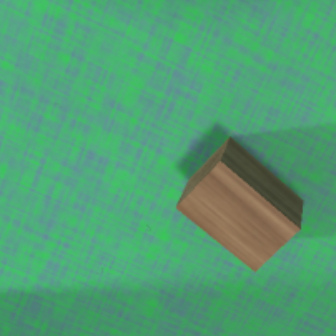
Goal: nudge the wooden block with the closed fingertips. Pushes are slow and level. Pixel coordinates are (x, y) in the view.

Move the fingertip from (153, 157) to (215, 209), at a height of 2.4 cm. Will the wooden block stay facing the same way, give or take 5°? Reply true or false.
false
